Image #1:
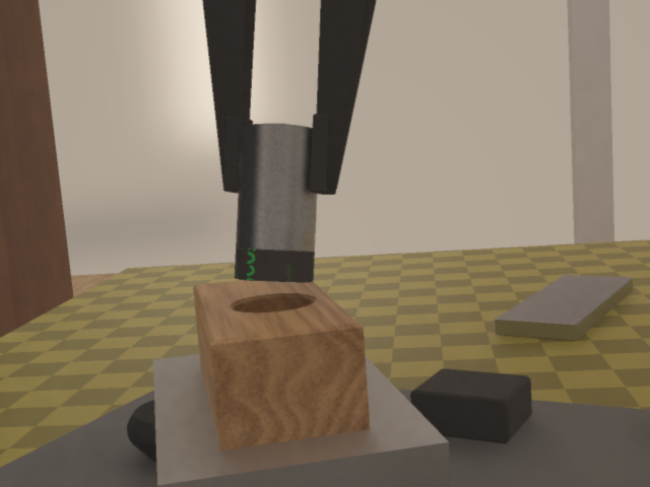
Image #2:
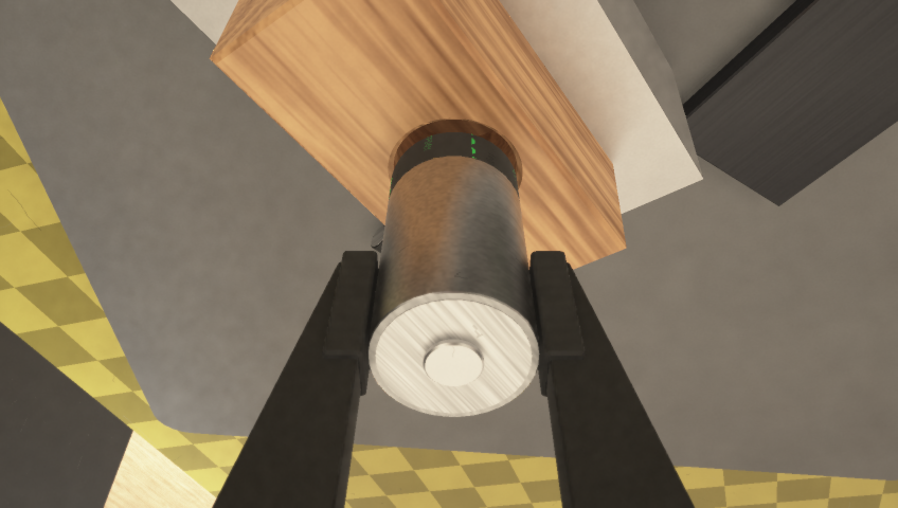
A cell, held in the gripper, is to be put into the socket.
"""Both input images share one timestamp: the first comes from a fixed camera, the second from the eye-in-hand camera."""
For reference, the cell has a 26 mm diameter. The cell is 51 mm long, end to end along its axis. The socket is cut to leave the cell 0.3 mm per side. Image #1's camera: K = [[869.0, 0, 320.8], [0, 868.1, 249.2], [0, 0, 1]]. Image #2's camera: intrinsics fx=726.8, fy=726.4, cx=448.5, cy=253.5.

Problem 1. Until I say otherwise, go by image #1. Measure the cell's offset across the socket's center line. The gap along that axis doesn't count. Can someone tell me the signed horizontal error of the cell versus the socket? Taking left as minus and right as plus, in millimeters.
+0.9 mm
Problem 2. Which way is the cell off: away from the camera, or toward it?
away
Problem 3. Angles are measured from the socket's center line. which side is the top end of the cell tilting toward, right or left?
right
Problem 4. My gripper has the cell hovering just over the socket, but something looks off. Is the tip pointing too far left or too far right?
Too far left.
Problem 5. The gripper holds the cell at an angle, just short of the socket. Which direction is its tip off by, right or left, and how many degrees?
Left, 7 degrees
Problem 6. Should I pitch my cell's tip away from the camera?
Yes.
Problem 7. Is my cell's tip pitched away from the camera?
No.
